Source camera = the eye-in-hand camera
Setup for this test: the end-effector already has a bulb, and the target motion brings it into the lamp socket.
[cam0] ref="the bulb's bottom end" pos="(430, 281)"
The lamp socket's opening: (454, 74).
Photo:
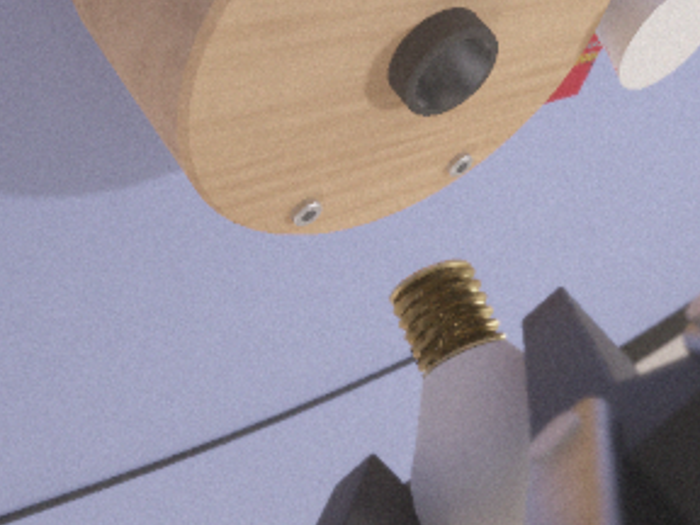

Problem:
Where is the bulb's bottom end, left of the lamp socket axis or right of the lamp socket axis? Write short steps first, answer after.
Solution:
Leading end at (430, 281), lamp socket at (454, 74)
Gap along the axis ≈ 26.5 mm
Pushed straight in, it lands at (337, 161)
Its miss has a component of 145.2 px left
Scale that way ≈ 6.13 px/mm
Offset = 145.2 / 6.13 = 23.7 mm
Answer: left

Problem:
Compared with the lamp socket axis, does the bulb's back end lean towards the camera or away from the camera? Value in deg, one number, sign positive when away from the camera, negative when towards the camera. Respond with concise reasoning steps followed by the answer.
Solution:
If it were straight, the bulb would be seen about 68° from end-on
It's seen about 70° from end-on
Its back end leans 70 - 68 = 2° away from the camera, so its leading end points towards the camera
Answer: 2
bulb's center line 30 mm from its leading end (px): (513, 466)
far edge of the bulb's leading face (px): (442, 290)
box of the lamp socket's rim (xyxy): [416, 38, 491, 109]
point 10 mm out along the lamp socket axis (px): (490, 115)
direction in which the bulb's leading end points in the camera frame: [-0.42, -0.84, 0.35]
